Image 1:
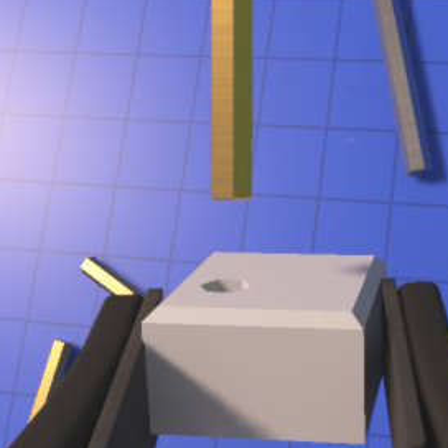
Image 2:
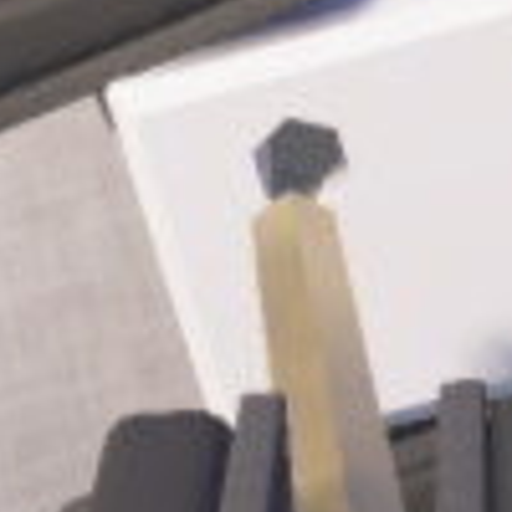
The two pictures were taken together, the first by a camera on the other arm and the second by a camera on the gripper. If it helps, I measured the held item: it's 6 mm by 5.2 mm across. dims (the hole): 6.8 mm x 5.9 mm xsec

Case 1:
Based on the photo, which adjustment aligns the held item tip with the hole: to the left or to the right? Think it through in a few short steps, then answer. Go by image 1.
Tip at (231, 199), hole at (225, 285)
Gap along the axis ≈ 11.6 mm
Pushed straight in, it lands at (234, 285)
Its miss has a component of 9.0 px to the right
Scale that way ≈ 7.68 px/mm
Offset = 9.0 / 7.68 = 1.2 mm
=> left
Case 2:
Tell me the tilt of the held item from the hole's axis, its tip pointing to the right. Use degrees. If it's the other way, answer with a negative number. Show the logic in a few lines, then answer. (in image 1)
Tip at (231, 199)
20 mm back along its center line: (231, 43)
If it were straight, that would be at (226, 43)
The difference has a component of 5.1 px to the right
At about 7.91 px/mm, that's 5.1 / 7.91 = 0.6 mm
Its rear end leans asin(0.6 / 20) = 2° that way, so its tip points to the left
=> -2
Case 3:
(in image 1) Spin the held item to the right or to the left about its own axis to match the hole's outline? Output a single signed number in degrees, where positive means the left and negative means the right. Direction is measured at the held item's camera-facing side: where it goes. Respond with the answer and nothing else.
-13
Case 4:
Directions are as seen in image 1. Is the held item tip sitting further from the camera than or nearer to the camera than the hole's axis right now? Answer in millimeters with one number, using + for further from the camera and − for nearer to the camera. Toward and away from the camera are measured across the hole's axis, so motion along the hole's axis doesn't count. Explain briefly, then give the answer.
Image 1: tip at (231, 199), hole at (225, 285)
Image 2: tip at (293, 236), hole at (301, 164)
Let g be the gap along the axis, d the offset away from image 1's camera, and s the offset to the right in image 1
s ≈ 1.2 mm
In image 1 it looks 11.1 mm out along the axis: 0.96 g + 0.28 d = 11.1
In image 2 it looks 4.4 mm out along the axis: 0.29 g - 0.67 d + 0.68 s = 4.4
Solving: g = 11.7 mm, d = -0.3 mm
=> -0.3
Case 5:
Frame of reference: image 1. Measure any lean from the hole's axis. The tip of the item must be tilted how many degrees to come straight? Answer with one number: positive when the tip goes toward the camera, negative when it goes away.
-7°
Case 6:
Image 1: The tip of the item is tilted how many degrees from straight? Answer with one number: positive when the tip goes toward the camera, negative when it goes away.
+7°
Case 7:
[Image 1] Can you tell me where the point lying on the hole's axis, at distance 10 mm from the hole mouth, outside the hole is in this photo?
(222, 211)
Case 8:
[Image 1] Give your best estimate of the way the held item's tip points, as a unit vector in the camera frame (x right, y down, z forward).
[0.00, 1.00, 0.04]
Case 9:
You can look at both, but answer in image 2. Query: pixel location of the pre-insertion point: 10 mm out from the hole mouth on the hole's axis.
(290, 209)
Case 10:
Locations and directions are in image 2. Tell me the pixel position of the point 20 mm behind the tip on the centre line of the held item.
(311, 334)
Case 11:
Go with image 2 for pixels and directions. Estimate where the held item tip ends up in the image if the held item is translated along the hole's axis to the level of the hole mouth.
(306, 181)
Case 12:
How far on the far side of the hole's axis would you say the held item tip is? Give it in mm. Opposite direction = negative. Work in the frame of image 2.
1.1
